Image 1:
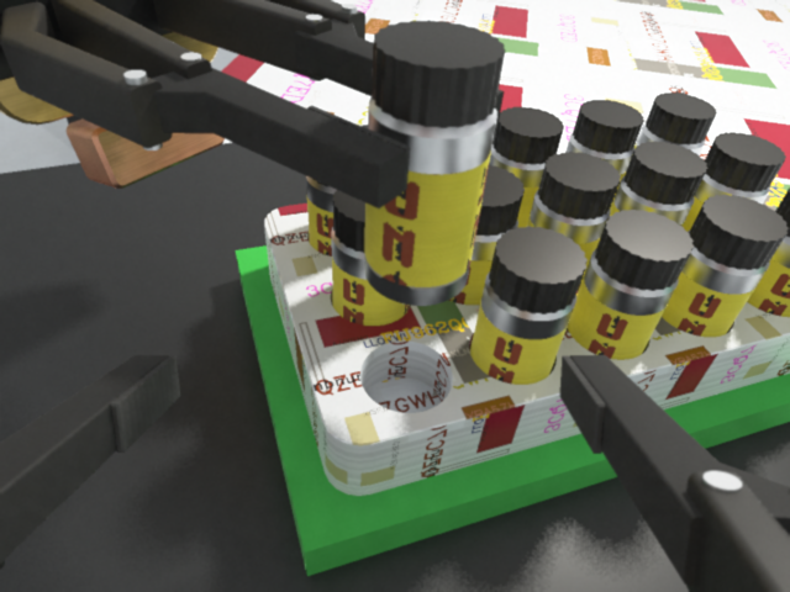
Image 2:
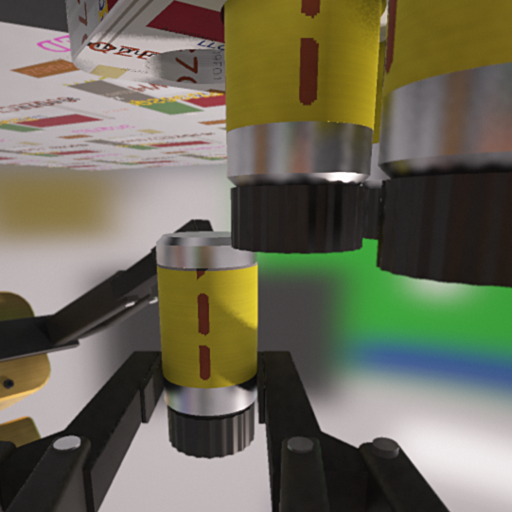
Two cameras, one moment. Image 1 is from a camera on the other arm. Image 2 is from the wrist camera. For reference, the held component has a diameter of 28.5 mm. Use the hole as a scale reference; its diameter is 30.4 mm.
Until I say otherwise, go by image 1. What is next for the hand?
It's lined up and straight, so slide it straight in.
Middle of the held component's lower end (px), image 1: (415, 275)
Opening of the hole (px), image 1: (406, 375)
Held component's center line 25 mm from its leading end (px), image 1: (423, 199)
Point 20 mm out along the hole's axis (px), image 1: (411, 332)
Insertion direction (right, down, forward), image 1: [-0.07, 0.73, 0.68]
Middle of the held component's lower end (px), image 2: (206, 234)
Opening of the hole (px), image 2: (202, 68)
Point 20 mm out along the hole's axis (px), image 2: (204, 150)
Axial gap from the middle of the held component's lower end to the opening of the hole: 42.5 mm
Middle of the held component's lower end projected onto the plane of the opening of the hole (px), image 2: (202, 67)
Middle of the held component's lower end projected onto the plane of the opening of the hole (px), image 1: (405, 373)
